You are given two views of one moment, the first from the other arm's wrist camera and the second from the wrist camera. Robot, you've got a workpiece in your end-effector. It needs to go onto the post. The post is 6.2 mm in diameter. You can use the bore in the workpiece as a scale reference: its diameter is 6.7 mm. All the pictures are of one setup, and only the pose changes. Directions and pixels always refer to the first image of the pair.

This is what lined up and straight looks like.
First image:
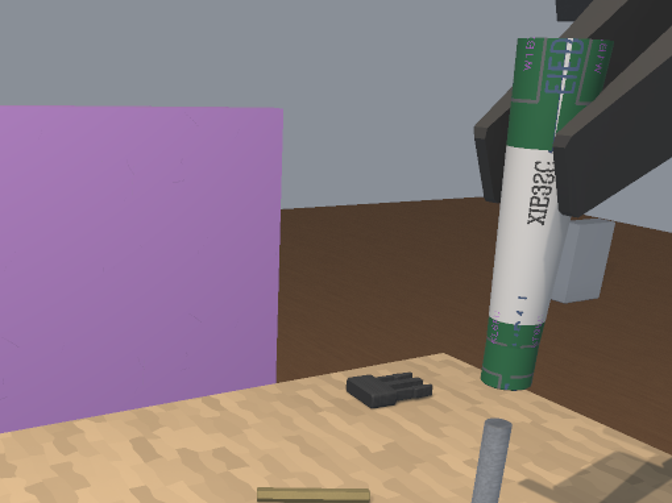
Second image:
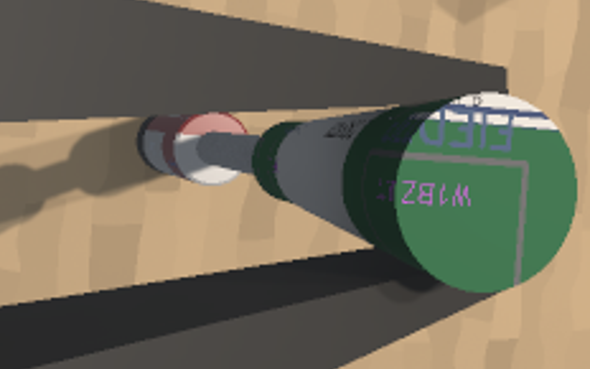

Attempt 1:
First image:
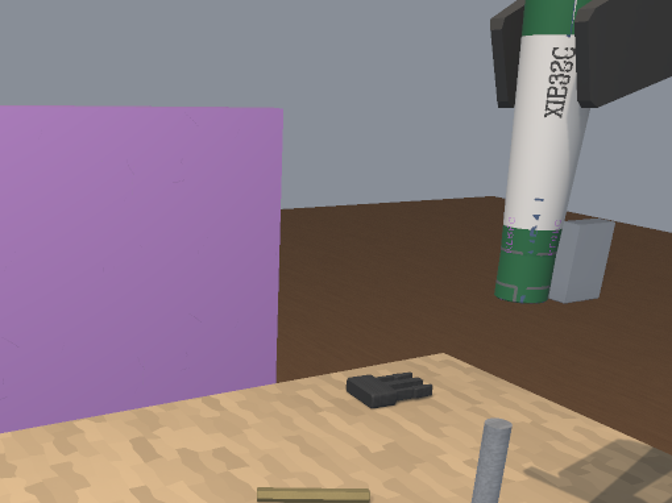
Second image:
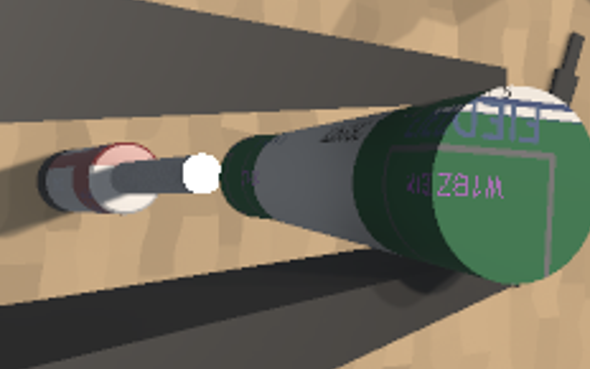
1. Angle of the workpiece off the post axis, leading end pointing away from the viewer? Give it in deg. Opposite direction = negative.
-2
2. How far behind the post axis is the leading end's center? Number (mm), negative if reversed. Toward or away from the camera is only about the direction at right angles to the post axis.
1.5
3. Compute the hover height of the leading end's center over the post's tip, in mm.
28.9

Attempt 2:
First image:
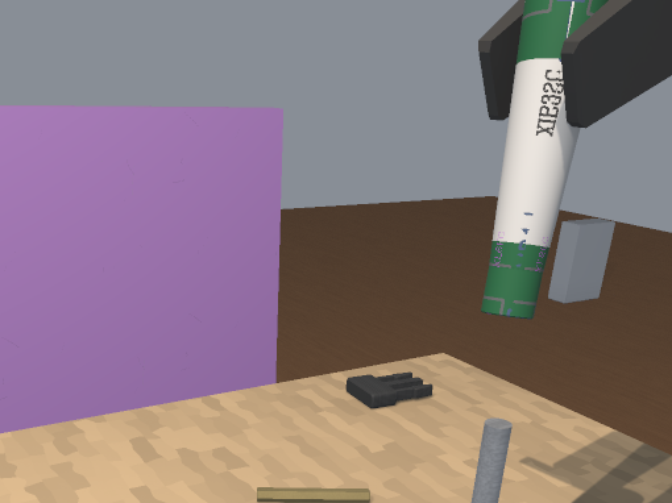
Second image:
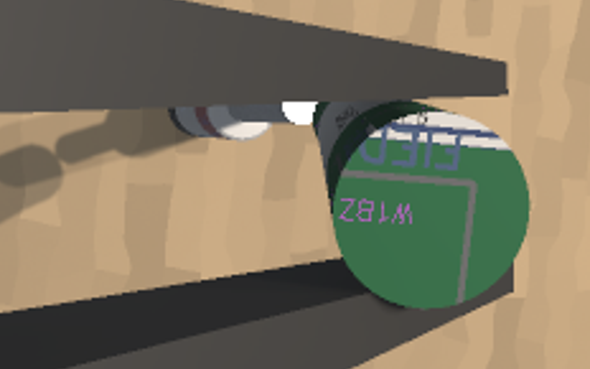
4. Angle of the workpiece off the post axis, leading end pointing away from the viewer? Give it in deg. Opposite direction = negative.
-12
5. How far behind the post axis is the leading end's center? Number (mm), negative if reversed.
0.6
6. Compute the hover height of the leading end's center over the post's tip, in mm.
25.0
